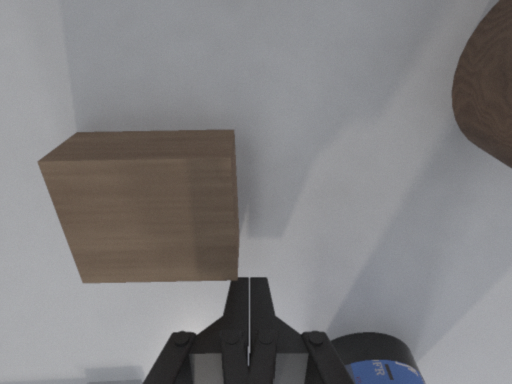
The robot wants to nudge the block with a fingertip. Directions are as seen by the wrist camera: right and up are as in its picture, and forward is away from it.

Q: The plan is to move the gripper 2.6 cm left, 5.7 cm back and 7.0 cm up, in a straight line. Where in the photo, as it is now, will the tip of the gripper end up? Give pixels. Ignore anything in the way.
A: (124, 67)

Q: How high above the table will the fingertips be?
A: 3.1 cm

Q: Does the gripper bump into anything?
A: Yes
